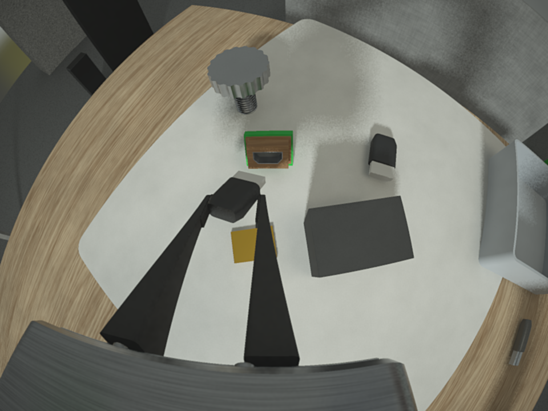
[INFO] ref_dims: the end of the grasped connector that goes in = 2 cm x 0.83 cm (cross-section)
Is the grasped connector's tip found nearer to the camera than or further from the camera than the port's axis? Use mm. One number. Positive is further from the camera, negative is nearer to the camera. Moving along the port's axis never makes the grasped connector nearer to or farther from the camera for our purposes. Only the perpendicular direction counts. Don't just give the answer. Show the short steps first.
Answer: Tip at (252, 178), port at (267, 157)
Gap along the axis ≈ 19.8 mm
Pushed straight in, it lands at (255, 164)
Its miss has a component of 8.6 px further from the camera
Scale that way ≈ 1.2 px/mm
Offset = 8.6 / 1.2 = 7.2 mm
So: 7.2
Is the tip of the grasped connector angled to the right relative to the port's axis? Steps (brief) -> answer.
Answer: Tip at (252, 178)
30 mm back along its center line: (228, 204)
If it were straight, that would be at (246, 206)
The difference has a component of 18.1 px to the left
At about 1.72 px/mm, that's 18.1 / 1.72 = 10.5 mm
Its tail end leans asin(10.5 / 30) = 20° that way, so its tip points to the right
So: yes
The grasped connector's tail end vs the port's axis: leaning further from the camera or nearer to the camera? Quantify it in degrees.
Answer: further, 5°
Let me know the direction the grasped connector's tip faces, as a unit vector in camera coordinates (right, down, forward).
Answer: [0.40, -0.58, 0.71]
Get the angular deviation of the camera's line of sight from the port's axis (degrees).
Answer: 27°
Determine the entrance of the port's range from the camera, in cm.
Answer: 17.8 cm
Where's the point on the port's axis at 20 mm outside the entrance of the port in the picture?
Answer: (265, 171)
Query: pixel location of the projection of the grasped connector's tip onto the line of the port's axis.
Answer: (265, 171)
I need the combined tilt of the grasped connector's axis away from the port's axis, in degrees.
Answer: 21°
